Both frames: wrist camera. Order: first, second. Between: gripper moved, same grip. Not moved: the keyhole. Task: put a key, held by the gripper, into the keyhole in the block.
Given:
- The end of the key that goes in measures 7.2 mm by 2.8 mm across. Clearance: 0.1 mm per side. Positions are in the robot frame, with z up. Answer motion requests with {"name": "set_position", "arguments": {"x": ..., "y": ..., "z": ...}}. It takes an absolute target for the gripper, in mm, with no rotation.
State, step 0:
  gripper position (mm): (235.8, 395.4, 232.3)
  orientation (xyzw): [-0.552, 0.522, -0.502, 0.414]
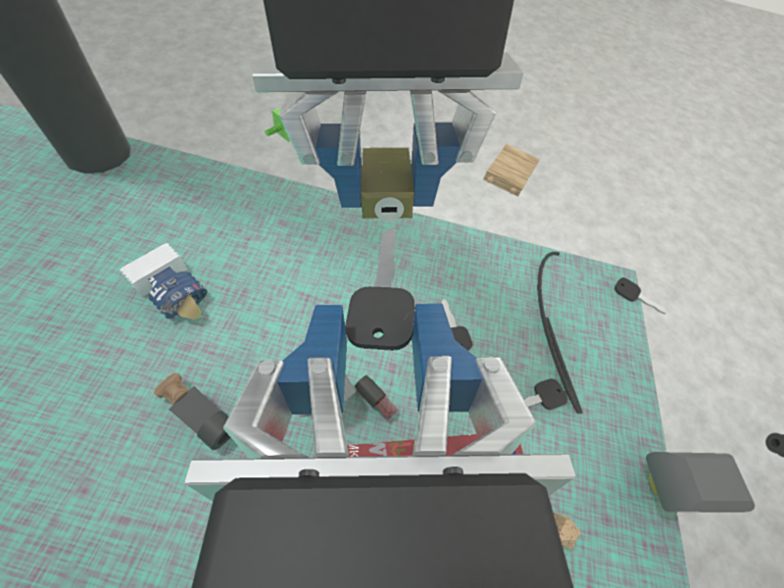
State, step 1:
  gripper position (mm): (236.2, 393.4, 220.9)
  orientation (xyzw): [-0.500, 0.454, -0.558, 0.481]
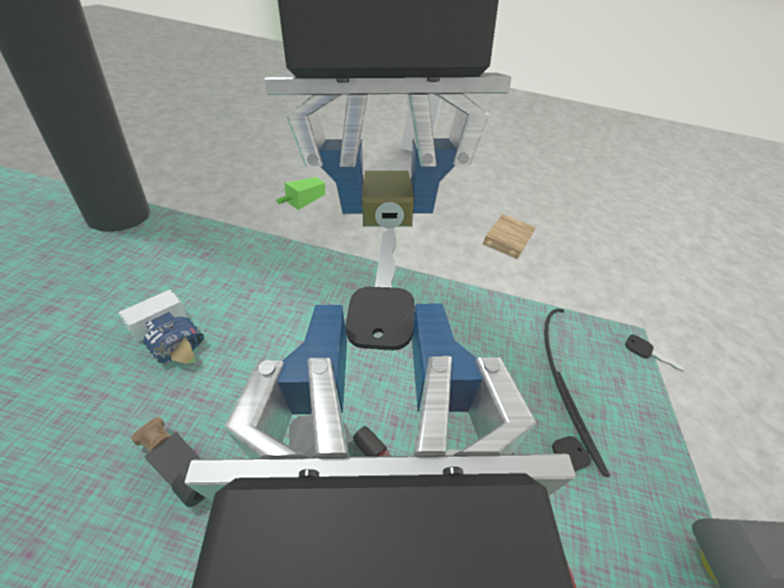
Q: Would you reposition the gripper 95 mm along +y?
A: {"name": "set_position", "arguments": {"x": 236.2, "y": 488.4, "z": 220.9}}
